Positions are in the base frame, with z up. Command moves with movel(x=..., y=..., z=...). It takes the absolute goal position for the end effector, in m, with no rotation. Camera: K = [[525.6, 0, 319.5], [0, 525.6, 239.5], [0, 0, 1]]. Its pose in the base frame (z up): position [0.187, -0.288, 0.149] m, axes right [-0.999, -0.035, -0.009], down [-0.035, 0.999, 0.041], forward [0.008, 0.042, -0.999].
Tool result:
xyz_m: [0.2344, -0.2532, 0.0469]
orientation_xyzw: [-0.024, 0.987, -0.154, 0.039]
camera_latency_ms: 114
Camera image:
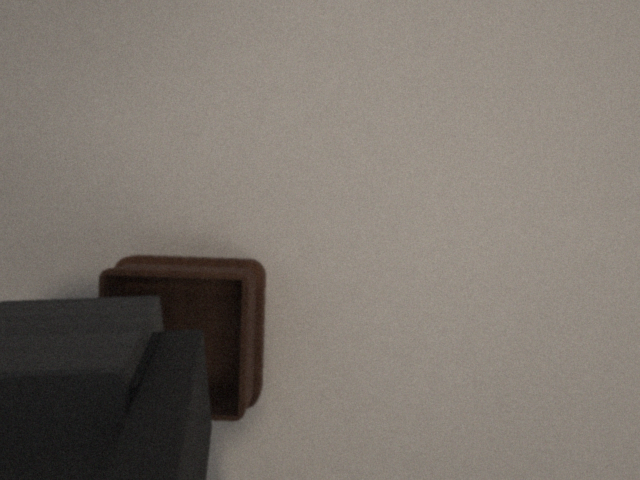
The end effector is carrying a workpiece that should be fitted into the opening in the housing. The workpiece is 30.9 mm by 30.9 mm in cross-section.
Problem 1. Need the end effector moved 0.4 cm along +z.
movel(x=0.2344, y=-0.2532, z=0.0509)

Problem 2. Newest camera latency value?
114 ms

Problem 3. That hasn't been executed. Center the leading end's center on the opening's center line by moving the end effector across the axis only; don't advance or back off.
movel(x=0.2232, y=-0.2528, z=0.0469)
